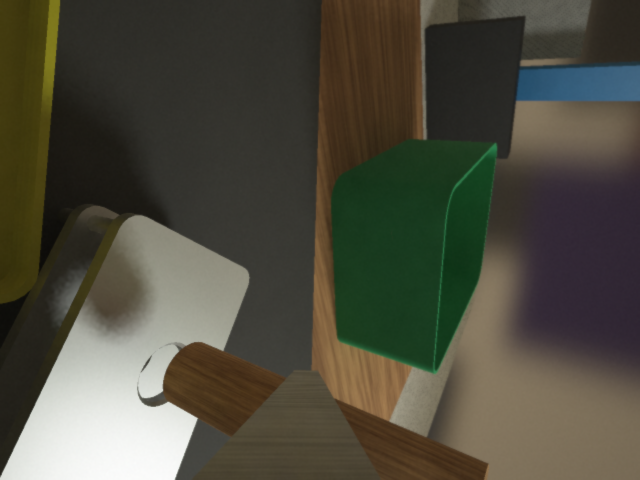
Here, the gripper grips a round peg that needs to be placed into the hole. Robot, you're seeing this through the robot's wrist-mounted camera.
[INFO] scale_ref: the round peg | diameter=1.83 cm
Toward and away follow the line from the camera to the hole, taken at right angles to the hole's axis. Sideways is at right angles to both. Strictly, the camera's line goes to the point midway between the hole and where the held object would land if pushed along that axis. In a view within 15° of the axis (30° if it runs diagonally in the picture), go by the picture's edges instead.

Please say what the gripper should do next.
Move the round peg 3 mm down in the image and 8 mm farther from the camera. Then guide it straight in.
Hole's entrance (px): [166, 374]
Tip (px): [189, 372]
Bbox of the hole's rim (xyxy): [140, 345, 188, 402]
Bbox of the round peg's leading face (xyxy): [162, 341, 212, 404]
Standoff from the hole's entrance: 15 mm
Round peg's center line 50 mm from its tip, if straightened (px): [340, 445]
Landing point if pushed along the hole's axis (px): [155, 356]
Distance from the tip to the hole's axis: 9 mm
